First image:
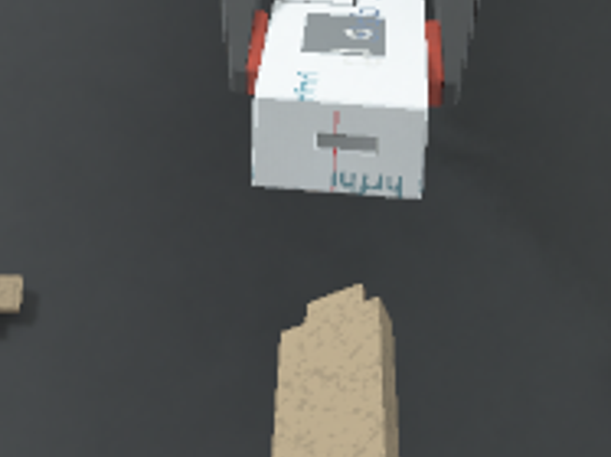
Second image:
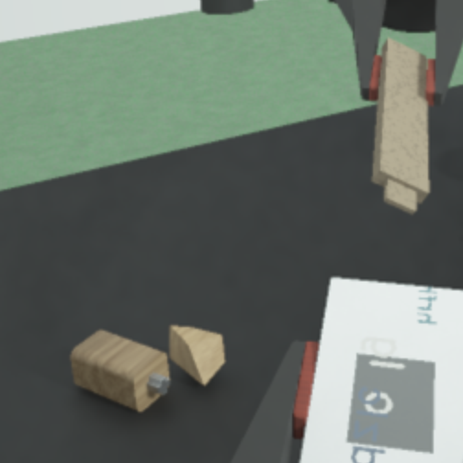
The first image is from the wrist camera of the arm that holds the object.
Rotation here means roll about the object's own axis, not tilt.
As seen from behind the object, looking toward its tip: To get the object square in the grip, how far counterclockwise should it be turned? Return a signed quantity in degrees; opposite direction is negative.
-27.4
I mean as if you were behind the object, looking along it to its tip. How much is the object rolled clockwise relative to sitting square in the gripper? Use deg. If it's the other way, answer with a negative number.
-27.4
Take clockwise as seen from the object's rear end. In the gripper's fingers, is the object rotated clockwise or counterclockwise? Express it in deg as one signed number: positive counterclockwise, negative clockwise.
27.4
